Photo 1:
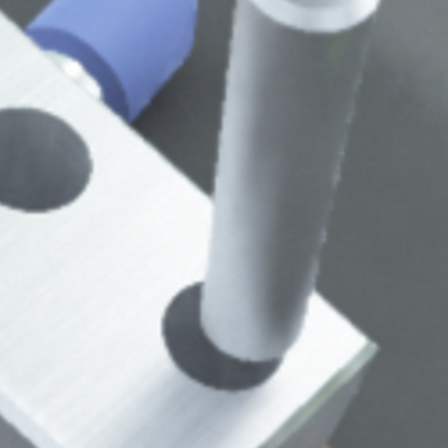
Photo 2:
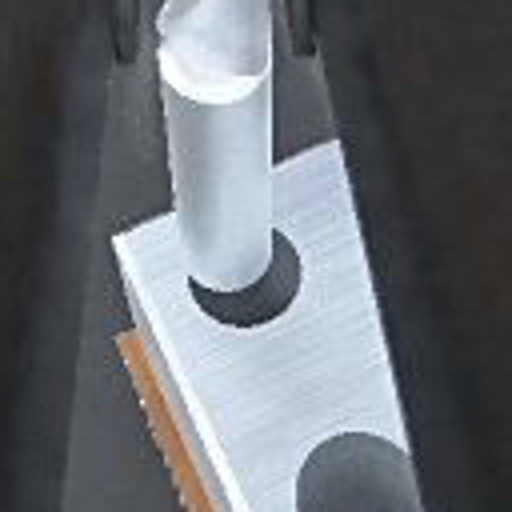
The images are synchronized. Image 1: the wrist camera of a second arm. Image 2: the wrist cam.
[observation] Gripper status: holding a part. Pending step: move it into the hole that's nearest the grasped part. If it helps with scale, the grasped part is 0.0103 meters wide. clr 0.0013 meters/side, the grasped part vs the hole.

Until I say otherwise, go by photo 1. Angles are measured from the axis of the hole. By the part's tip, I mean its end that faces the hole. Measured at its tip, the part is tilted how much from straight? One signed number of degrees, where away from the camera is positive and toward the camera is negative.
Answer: -2°
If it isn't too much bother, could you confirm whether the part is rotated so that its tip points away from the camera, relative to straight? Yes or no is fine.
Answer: No
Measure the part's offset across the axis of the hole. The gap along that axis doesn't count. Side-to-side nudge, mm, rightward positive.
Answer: -2 mm
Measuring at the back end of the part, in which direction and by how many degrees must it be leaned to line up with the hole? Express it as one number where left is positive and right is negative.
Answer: -7°
